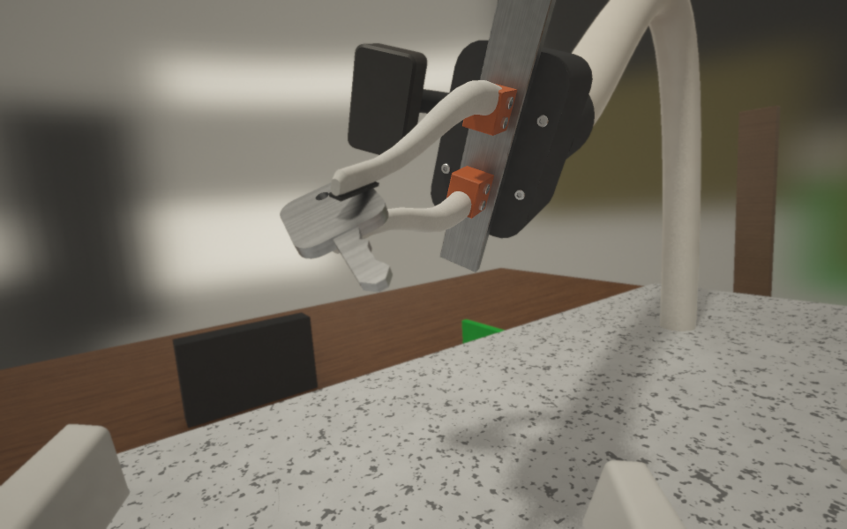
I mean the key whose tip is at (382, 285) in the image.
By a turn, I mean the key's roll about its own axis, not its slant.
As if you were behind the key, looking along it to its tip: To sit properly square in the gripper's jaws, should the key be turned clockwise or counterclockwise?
Counterclockwise
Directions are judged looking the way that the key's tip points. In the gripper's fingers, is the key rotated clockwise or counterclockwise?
Clockwise
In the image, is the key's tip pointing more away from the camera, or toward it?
Toward
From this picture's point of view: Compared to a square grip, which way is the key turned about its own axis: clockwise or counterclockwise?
Counterclockwise
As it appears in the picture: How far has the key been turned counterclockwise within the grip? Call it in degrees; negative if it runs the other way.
26
